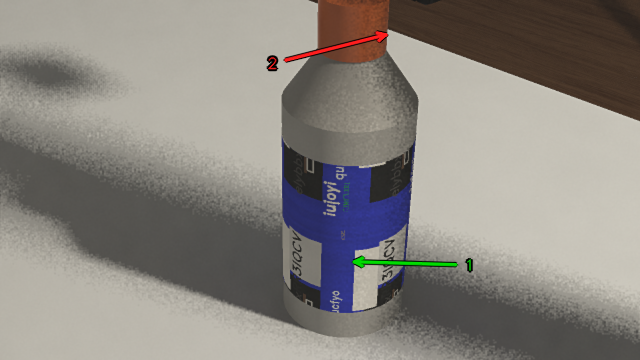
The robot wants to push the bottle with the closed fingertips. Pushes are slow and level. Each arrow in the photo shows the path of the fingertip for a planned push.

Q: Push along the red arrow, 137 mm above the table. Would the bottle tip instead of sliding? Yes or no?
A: Yes

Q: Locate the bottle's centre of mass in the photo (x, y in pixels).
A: [346, 185]
